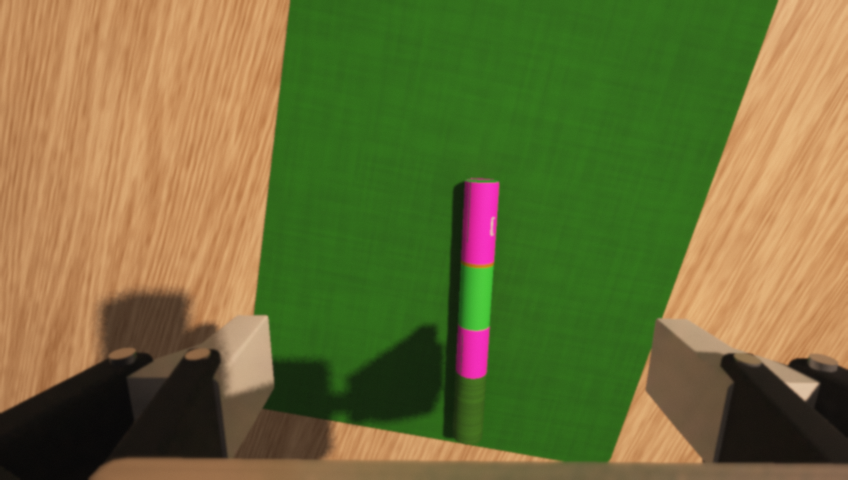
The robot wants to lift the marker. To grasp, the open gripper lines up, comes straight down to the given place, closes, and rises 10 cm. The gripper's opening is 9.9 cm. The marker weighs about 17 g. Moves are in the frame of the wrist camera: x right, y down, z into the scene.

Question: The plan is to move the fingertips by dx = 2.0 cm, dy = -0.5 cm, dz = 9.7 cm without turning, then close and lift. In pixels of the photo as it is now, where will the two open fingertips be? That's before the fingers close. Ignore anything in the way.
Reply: (381, 291) and (591, 292)

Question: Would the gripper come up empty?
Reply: Yes.

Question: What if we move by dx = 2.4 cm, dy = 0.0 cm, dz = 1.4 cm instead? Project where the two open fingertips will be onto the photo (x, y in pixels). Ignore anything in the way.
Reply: (368, 341) and (708, 343)

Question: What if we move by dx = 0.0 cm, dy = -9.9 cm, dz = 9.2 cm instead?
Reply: (337, 88) and (551, 90)

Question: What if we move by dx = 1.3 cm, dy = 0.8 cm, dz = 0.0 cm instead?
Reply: (321, 384) and (701, 387)

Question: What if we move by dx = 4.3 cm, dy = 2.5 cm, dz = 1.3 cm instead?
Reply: (435, 428) and (776, 431)

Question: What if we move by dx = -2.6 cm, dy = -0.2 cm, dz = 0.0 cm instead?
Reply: (170, 345) and (549, 348)

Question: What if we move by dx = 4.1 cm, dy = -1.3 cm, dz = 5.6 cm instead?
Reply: (425, 283) and (684, 286)
